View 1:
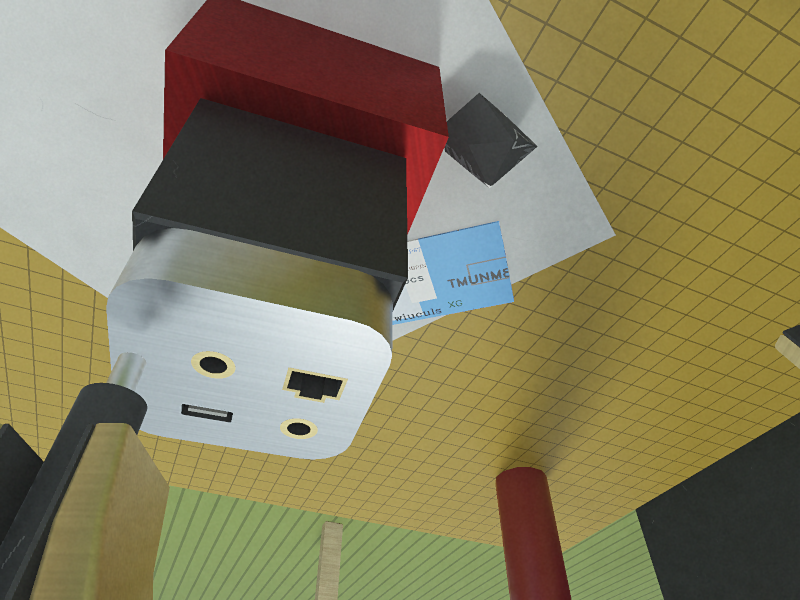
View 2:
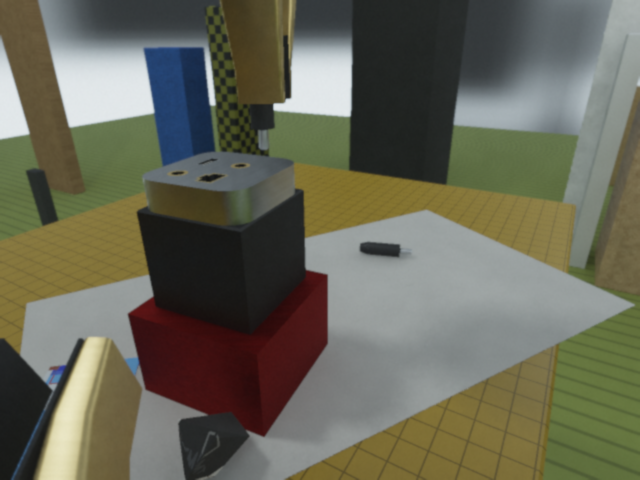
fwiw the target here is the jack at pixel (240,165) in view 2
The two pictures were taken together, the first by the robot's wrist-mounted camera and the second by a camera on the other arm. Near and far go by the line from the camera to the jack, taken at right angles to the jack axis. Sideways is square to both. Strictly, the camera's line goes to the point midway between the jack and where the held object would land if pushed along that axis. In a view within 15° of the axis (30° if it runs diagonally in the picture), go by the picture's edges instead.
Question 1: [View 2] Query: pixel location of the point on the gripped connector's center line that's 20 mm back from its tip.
[261, 109]
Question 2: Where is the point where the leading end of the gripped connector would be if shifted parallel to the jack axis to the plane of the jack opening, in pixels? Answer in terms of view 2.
[265, 159]
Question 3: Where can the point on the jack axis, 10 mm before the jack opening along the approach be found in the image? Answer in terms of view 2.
[238, 146]
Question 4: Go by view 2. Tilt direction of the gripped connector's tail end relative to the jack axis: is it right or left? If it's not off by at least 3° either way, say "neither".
neither
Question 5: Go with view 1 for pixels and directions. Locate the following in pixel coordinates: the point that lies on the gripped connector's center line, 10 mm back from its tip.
[115, 397]
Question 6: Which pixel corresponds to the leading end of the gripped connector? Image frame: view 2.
[264, 148]
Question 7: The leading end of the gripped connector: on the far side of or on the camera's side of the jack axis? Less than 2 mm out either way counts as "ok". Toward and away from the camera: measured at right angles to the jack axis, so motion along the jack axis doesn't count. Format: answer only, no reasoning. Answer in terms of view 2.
far side
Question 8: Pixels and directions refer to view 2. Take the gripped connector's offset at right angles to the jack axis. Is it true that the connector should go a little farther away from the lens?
No
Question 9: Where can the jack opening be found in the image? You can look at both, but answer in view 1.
[213, 365]
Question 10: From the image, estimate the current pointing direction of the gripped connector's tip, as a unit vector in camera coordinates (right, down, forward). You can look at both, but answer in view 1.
[0.00, -0.70, 0.71]
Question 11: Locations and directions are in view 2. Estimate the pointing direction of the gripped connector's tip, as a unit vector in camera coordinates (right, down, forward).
[0.01, 0.91, 0.42]
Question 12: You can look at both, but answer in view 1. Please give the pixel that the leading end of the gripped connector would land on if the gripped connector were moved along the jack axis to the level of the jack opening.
[143, 335]
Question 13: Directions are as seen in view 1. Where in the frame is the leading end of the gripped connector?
[133, 357]
